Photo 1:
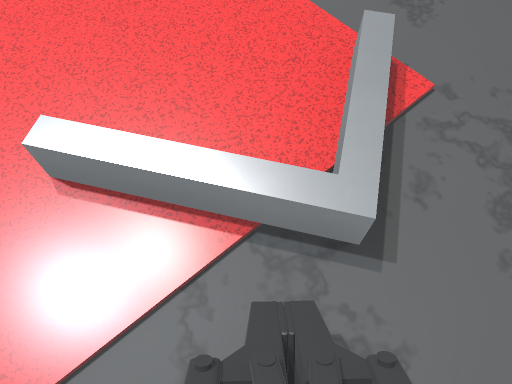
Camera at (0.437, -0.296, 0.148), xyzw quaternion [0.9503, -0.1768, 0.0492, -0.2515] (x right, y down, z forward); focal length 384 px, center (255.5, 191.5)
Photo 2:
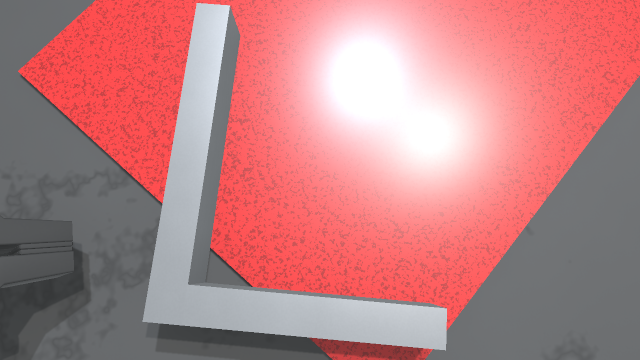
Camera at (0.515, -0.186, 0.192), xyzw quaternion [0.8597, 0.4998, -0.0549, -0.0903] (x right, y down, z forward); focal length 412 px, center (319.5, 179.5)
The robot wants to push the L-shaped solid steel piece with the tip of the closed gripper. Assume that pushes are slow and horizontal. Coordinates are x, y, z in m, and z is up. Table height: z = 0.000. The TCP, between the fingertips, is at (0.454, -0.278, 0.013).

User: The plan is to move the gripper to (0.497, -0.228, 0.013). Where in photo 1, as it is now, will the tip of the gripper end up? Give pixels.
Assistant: (330, 174)

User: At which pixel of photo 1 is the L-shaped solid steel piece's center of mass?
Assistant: (273, 144)

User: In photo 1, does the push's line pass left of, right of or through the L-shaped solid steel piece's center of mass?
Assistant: Right of it

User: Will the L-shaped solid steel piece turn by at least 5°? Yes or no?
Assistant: Yes

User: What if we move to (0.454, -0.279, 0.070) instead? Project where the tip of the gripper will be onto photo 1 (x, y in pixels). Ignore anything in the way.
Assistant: (300, 283)

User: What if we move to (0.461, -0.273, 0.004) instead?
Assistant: (291, 314)

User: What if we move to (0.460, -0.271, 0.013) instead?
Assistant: (290, 305)

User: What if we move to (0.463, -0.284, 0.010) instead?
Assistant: (312, 342)

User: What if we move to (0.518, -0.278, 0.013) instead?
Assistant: (445, 266)

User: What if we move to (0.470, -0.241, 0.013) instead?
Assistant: (281, 221)
